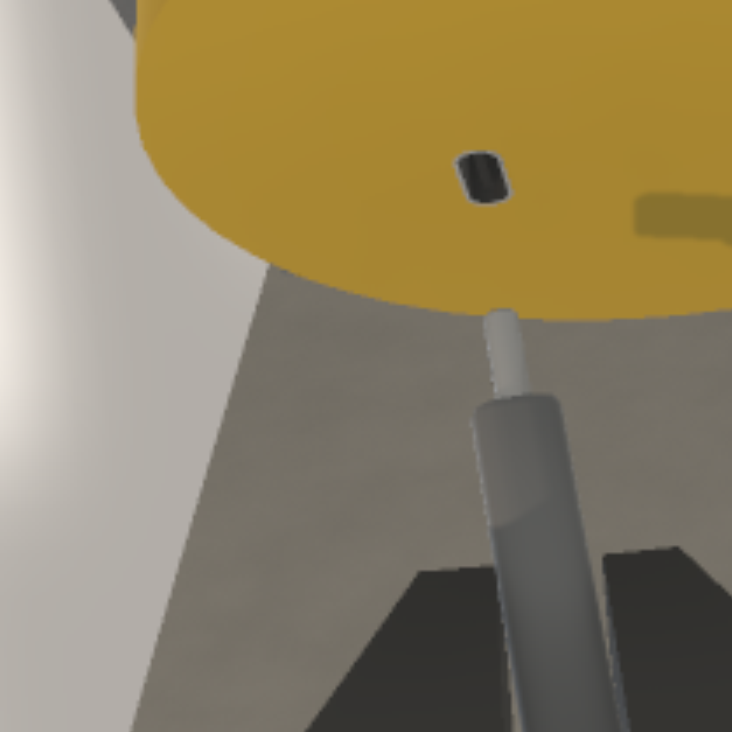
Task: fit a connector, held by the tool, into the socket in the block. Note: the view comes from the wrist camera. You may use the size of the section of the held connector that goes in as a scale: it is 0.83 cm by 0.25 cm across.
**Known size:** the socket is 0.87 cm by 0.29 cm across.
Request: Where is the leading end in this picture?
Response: (501, 328)

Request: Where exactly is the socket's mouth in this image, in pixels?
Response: (483, 178)

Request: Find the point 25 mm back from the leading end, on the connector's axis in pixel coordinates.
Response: (559, 662)

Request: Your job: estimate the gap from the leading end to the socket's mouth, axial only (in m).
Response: 0.0099 m

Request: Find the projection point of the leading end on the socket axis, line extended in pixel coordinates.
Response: (494, 304)

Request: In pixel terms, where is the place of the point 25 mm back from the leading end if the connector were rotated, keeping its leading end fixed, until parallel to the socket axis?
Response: (534, 665)

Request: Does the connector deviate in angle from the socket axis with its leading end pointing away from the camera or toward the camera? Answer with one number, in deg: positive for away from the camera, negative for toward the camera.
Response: +0.2

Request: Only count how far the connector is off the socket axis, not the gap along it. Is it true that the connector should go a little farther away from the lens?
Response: No

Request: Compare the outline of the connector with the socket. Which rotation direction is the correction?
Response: Counterclockwise

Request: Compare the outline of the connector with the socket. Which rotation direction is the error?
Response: Clockwise
